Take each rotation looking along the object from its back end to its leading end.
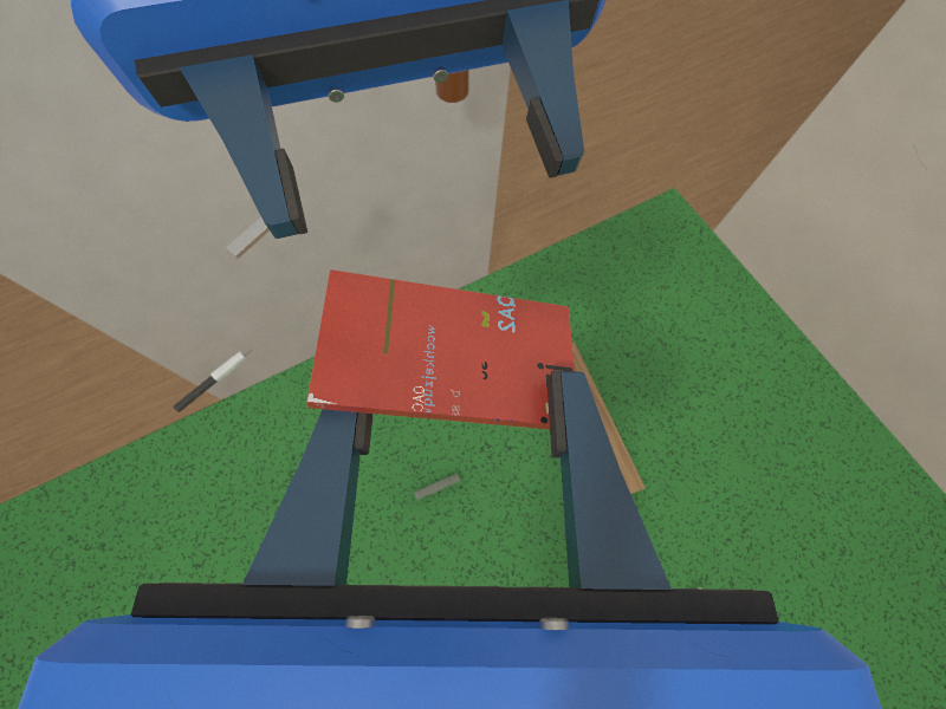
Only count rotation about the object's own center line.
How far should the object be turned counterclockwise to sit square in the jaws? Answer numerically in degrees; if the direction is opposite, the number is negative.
14
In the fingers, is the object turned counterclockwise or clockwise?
Clockwise
